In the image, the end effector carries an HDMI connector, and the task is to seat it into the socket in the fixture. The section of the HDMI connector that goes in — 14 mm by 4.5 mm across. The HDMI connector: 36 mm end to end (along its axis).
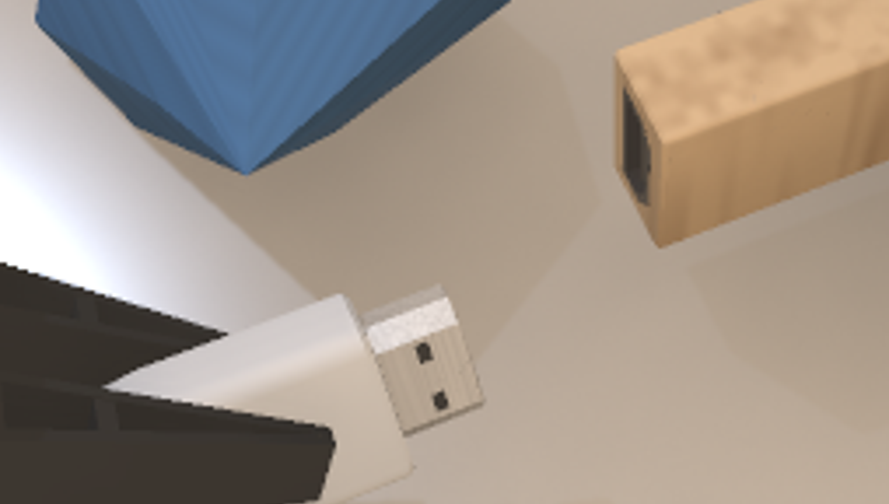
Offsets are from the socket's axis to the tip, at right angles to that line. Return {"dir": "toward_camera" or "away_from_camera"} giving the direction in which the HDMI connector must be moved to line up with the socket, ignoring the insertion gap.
{"dir": "away_from_camera"}
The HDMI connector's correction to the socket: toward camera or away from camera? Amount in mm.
Away from camera, 3.5 mm.
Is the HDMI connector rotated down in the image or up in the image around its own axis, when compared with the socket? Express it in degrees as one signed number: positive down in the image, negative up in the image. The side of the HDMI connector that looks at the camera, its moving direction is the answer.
-30
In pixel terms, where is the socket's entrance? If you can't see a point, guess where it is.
[636, 154]
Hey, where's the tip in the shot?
[466, 350]
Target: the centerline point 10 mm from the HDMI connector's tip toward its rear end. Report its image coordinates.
[372, 386]
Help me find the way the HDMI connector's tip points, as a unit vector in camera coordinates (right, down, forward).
[0.91, -0.36, 0.20]
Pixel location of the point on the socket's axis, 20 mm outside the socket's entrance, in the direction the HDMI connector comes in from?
[458, 221]
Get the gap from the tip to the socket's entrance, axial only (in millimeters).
24.3
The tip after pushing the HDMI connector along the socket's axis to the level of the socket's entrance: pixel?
[686, 264]
